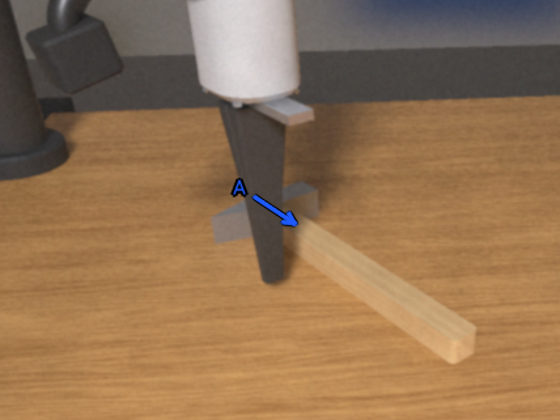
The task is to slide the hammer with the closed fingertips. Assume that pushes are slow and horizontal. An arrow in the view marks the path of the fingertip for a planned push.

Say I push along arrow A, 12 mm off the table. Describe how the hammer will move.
It slides along with almost no turn.
